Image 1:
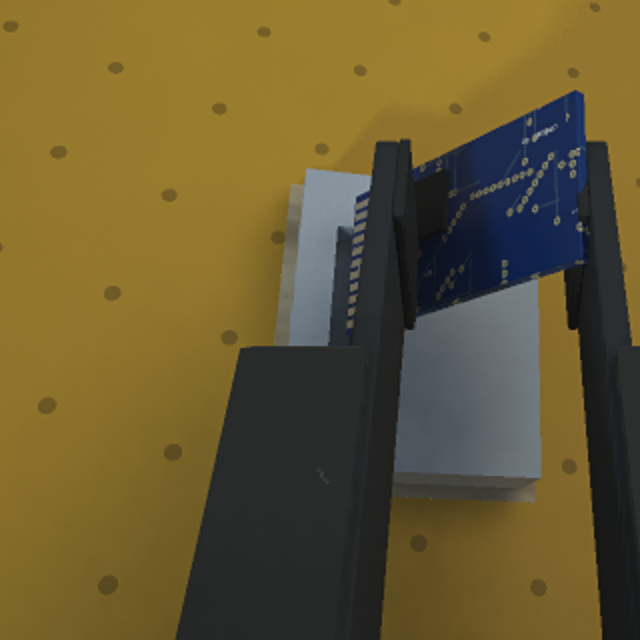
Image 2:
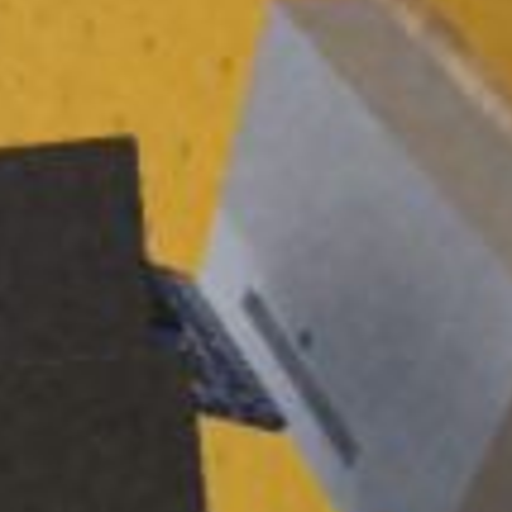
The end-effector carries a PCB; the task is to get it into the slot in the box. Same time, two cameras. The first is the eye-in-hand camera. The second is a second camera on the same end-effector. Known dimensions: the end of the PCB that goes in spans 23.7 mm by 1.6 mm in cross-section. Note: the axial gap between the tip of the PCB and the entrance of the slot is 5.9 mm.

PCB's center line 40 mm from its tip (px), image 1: (534,192)

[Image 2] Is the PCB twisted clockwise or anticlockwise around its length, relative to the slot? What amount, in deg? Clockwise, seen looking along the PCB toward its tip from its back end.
0°
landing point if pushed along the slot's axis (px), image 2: (282,342)
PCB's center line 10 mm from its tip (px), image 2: (170,331)

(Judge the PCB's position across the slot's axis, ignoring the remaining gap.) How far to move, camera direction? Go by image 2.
2 mm toward the camera.

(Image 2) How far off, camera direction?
2 mm too far from the camera.
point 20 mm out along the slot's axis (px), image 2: (126,402)
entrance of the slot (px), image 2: (296,371)

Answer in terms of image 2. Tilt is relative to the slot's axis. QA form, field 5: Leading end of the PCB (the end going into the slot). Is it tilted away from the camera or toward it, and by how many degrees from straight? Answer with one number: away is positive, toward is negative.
25°

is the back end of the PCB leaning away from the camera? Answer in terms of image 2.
no
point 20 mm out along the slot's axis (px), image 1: (357,254)
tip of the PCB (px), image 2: (234,351)
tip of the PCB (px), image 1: (354,265)
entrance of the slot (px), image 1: (343,299)
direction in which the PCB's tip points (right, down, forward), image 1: [-0.69, 0.28, 0.66]
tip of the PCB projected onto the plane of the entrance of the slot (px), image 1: (350,278)
